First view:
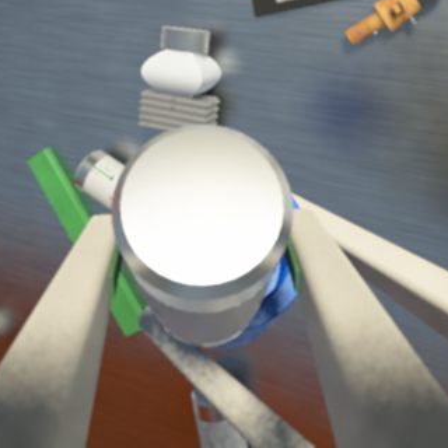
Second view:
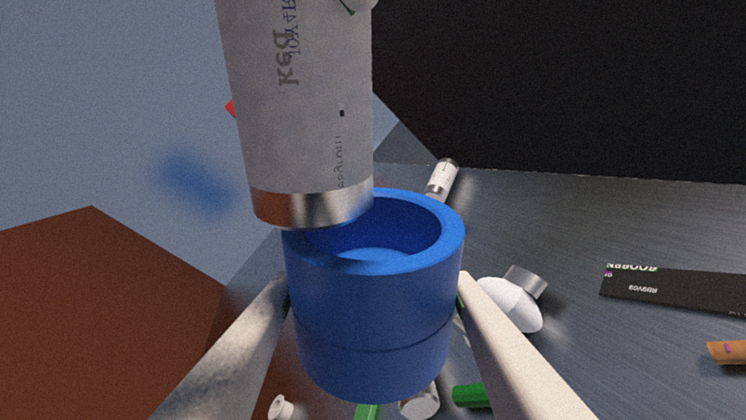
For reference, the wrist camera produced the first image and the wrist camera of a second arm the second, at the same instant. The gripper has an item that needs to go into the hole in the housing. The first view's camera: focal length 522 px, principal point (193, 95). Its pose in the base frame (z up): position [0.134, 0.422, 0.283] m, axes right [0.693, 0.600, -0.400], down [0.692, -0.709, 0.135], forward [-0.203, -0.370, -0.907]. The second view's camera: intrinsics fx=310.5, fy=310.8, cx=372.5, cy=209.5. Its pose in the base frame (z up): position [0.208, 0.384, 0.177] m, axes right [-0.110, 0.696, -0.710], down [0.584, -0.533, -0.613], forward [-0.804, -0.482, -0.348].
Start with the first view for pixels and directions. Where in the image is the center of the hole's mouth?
(225, 239)

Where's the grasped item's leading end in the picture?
(204, 285)

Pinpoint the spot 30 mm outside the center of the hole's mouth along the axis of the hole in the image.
(231, 204)

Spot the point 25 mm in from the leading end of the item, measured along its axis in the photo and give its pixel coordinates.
(203, 262)

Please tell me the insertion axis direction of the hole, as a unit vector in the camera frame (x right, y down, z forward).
[0.00, 0.52, 0.85]

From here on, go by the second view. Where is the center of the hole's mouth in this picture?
(373, 219)

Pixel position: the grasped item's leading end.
(315, 208)

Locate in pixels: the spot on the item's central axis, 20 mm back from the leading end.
(308, 131)

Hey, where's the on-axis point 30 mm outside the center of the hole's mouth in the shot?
(372, 108)

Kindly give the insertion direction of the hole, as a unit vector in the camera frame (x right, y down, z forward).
[0.00, 0.90, 0.43]

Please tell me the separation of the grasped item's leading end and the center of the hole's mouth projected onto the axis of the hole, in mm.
5

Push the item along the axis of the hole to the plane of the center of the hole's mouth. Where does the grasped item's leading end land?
(317, 225)

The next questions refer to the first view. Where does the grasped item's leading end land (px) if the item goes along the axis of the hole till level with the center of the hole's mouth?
(204, 289)

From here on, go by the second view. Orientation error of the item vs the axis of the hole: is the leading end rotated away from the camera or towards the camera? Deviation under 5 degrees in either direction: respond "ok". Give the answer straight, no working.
ok

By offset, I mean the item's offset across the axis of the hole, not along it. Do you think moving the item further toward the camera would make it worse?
Yes

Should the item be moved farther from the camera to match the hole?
Yes

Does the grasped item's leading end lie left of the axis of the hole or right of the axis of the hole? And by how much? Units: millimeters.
15 mm left

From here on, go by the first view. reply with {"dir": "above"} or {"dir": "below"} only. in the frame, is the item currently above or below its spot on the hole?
{"dir": "below"}

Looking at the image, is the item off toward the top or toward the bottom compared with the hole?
It's off toward the bottom of the image.
